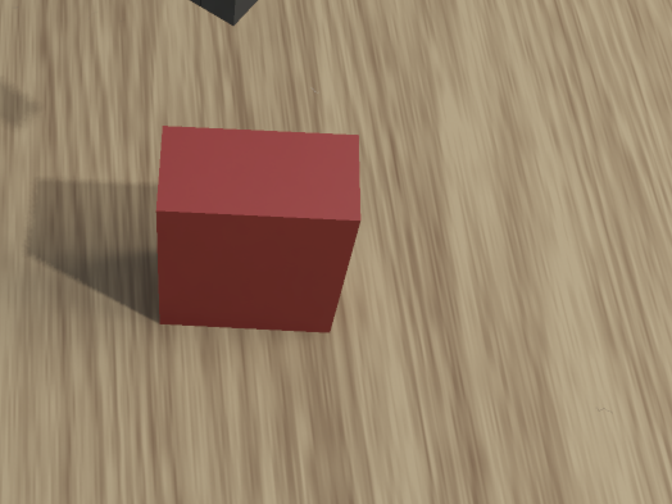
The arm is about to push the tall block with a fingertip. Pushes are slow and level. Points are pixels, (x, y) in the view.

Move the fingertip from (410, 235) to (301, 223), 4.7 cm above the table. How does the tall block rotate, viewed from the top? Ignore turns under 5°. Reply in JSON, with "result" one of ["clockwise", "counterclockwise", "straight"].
{"result": "straight"}
